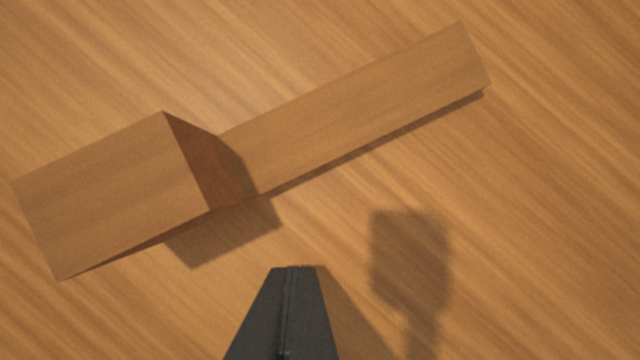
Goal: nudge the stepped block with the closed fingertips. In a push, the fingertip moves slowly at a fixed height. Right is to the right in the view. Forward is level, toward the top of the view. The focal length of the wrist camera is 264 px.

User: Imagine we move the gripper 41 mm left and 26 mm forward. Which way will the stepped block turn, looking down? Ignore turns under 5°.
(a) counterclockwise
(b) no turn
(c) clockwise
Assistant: c
